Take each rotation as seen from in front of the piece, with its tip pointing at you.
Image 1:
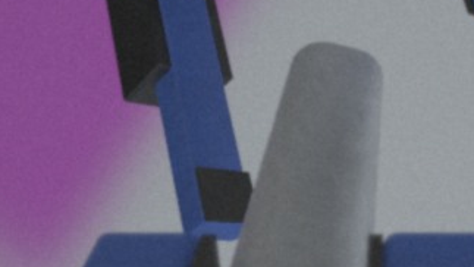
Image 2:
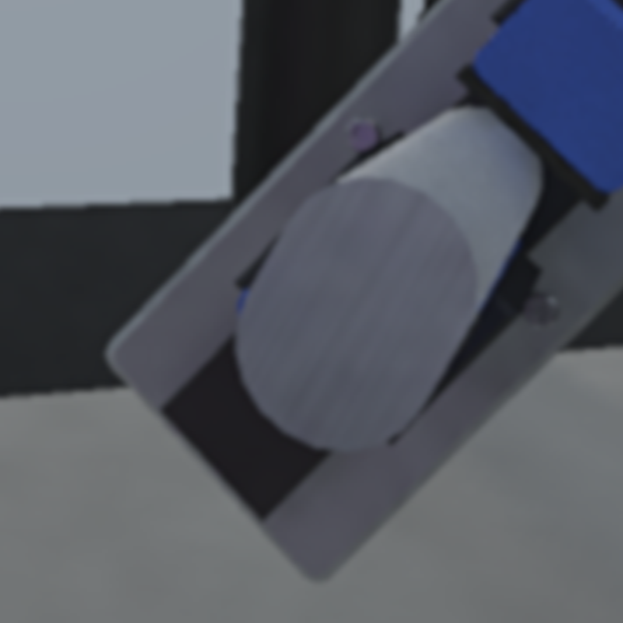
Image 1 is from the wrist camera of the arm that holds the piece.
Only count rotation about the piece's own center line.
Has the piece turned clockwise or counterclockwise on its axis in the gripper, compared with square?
counterclockwise
